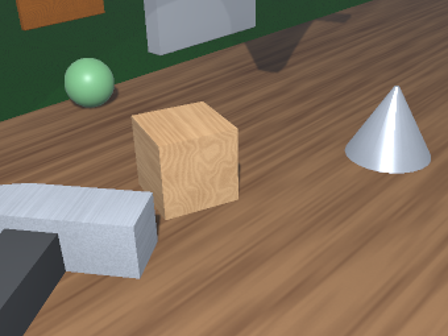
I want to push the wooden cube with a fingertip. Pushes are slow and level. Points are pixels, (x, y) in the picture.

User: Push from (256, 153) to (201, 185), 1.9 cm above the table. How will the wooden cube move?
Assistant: It slides, and turns clockwise by about 50° (seen from above).
